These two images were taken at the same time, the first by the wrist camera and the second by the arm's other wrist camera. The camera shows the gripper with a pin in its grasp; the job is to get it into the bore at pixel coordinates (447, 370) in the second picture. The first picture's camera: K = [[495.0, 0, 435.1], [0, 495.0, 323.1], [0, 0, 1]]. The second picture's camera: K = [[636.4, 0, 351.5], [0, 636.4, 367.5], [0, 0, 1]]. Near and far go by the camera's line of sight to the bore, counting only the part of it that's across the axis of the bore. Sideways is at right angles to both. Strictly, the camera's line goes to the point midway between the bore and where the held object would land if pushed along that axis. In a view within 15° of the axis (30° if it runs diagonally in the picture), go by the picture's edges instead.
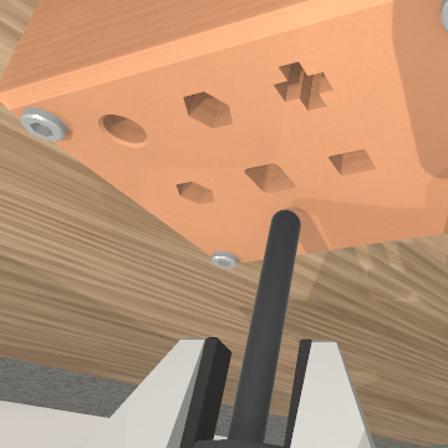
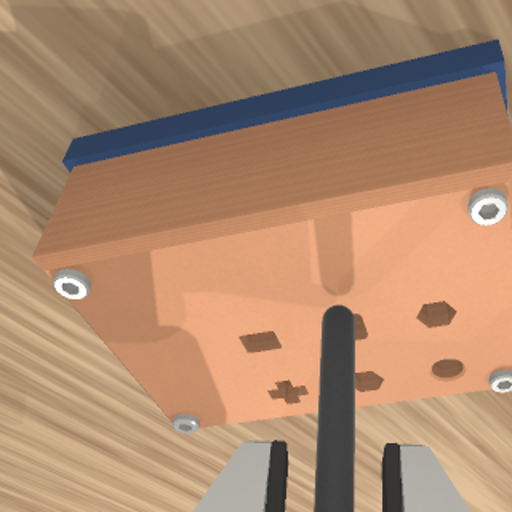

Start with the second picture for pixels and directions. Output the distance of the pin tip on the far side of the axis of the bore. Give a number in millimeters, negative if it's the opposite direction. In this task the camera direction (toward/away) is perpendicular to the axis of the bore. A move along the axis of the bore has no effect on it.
-23.2
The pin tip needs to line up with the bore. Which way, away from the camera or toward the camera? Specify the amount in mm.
Away, 23.2 mm
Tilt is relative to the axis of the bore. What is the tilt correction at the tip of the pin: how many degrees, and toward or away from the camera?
2° away from the camera
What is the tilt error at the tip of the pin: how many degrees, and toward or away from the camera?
2° toward the camera
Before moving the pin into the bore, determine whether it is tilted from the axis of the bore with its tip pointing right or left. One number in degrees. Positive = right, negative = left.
0
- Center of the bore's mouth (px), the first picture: (124, 131)
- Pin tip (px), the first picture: (288, 212)
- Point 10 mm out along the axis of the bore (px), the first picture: (108, 177)
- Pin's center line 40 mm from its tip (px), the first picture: (254, 395)
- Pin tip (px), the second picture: (338, 309)
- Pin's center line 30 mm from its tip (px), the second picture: (335, 453)
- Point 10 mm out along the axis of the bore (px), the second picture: (451, 409)
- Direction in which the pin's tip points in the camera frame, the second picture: [0.01, -0.81, 0.58]
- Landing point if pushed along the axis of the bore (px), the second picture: (339, 300)
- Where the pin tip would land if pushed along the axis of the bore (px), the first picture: (289, 203)
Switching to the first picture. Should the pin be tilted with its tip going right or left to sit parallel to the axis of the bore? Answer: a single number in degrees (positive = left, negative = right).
+1
